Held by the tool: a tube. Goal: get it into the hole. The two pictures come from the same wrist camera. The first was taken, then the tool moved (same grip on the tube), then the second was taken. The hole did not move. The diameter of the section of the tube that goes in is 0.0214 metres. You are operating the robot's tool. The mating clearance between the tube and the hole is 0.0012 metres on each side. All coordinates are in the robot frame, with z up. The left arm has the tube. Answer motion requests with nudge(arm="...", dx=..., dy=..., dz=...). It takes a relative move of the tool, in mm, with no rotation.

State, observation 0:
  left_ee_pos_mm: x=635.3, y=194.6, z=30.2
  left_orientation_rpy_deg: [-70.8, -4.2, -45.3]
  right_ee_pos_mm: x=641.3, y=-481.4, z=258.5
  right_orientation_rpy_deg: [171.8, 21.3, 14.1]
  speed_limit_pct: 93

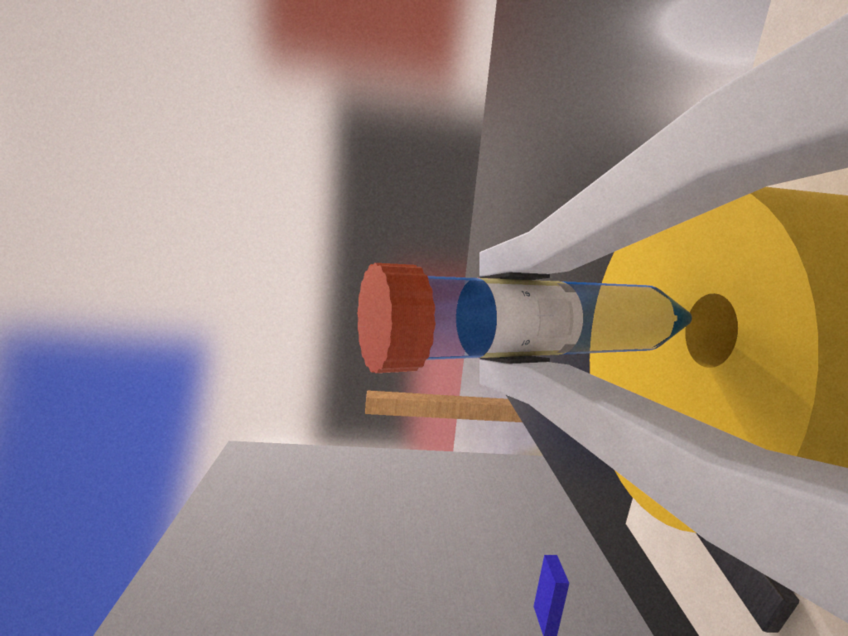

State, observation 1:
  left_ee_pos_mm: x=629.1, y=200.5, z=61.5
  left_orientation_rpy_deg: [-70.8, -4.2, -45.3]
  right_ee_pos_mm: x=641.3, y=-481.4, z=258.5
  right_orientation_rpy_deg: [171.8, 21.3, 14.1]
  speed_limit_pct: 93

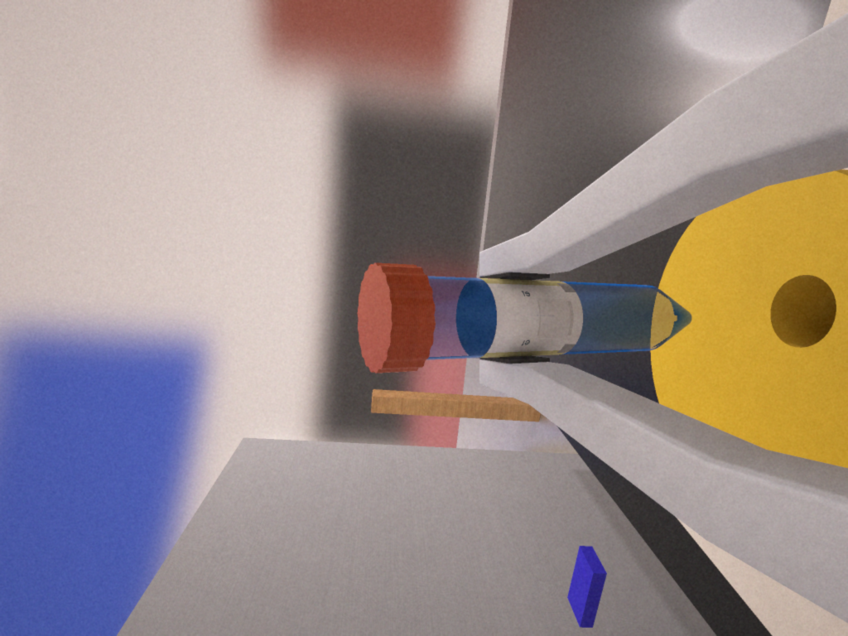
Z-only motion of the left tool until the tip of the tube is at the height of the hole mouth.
nudge(arm="left", dx=0.0, dy=0.0, dz=-32.3)

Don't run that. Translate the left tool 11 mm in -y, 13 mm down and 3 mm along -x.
nudge(arm="left", dx=-3.0, dy=-11.0, dz=-13.0)
